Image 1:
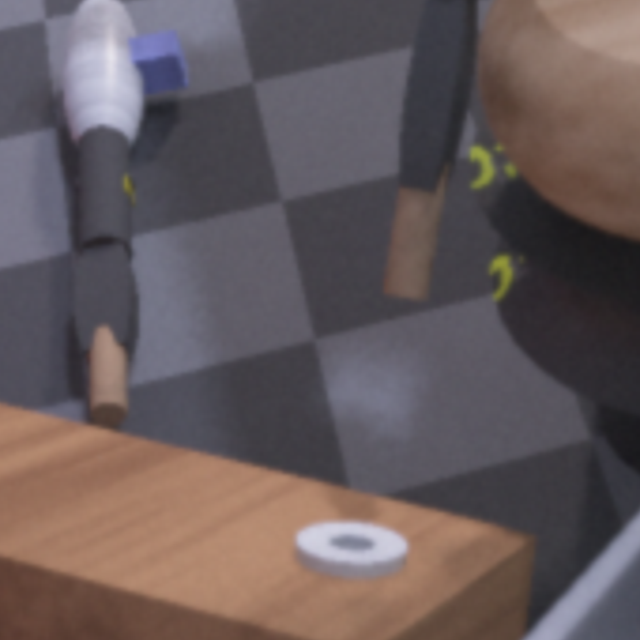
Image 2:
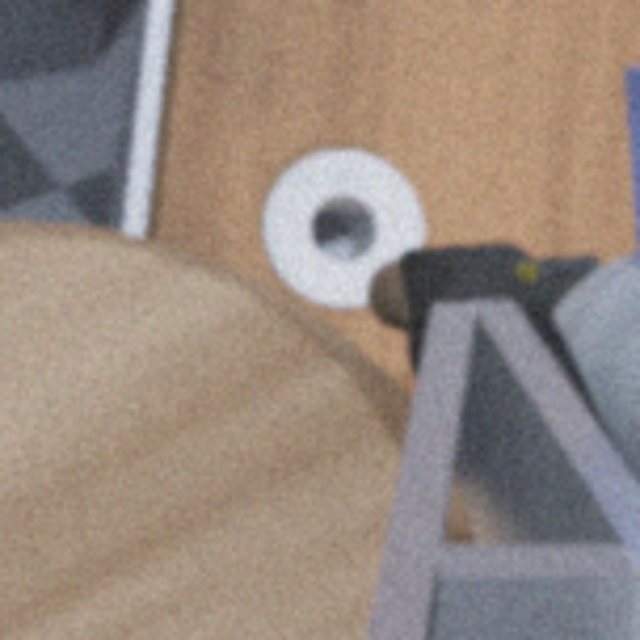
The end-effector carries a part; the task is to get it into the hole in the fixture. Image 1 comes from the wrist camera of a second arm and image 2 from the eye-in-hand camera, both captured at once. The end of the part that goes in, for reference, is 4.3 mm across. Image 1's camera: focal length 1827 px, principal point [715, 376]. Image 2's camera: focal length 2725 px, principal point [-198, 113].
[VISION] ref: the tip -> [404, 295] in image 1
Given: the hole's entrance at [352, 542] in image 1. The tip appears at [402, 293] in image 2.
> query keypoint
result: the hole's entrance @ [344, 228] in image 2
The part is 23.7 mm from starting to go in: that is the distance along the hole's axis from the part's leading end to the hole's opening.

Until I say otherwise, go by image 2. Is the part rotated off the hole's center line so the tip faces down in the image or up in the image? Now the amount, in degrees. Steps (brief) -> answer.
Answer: Tip at [402, 293]
50 mm back along its center line: [609, 358]
If it were straight, that would be at [626, 175]
The difference has a component of 182.2 px down in the image
At about 24.5 px/mm, that's 182.2 / 24.5 = 7.4 mm
Its tail end leans asin(7.4 / 50) = 9° that way, so its tip points up in the image
=> Up, 9°
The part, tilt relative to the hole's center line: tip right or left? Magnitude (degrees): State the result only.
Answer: Right, 1°
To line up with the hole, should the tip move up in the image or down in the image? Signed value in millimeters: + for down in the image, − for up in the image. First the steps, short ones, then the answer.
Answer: Tip at [402, 293], hole at [344, 228]
Gap along the axis ≈ 23.7 mm
Pushed straight in, it lands at [338, 327]
Its miss has a component of 99.7 px down in the image
Scale that way ≈ 14.73 px/mm
Offset = 99.7 / 14.73 = 6.8 mm
=> -6.8
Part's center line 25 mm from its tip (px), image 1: [446, 41]
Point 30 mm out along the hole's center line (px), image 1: [380, 242]
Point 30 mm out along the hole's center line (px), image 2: [429, 164]
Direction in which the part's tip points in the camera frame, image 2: [0.05, 0.01, 1.00]
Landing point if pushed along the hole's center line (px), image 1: [382, 522]
